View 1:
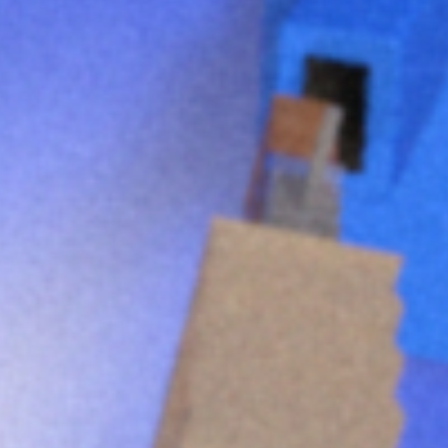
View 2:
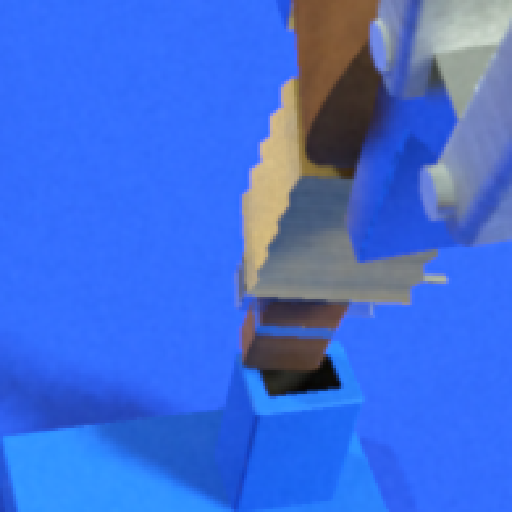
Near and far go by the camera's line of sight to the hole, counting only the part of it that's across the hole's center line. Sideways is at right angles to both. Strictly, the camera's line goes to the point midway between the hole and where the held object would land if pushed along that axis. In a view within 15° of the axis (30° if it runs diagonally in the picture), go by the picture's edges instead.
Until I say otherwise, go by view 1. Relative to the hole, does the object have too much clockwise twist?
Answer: Yes.

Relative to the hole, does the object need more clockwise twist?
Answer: No.

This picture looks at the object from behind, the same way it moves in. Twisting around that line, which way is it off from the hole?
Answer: Clockwise.

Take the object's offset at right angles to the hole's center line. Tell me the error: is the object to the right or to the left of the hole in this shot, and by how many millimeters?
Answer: To the left, 2.1 millimeters

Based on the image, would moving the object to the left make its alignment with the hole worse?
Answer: Yes

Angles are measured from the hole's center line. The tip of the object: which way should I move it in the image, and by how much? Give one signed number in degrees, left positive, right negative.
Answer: -13°

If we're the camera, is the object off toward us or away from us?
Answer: away from us

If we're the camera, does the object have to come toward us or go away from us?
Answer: toward us

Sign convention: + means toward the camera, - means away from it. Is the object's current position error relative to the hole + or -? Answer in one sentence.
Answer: The error is -.

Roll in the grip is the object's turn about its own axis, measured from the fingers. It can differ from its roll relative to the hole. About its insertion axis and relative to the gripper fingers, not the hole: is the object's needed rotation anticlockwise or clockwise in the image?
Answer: anticlockwise
